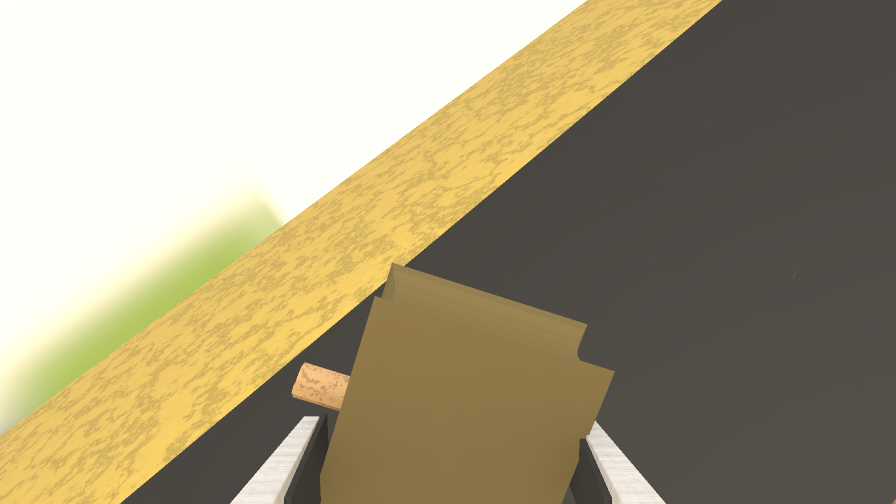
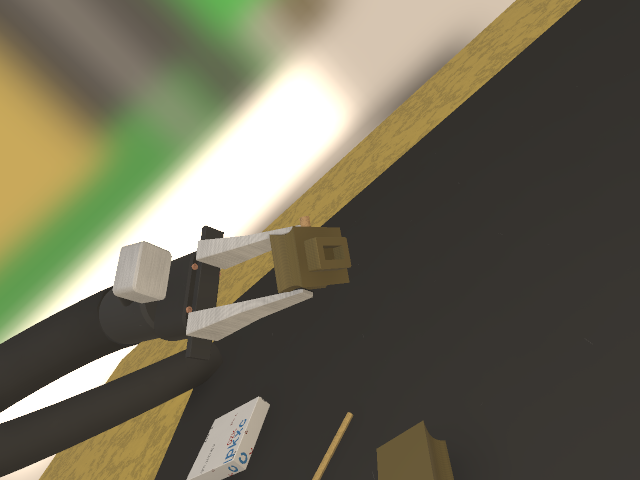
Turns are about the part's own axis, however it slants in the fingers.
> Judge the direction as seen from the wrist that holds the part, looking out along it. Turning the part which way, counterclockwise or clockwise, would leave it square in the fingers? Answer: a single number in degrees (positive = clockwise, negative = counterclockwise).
-18
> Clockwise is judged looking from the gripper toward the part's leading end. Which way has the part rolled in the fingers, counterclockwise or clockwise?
Clockwise
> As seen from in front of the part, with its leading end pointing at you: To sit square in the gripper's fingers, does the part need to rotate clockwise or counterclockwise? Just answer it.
Clockwise
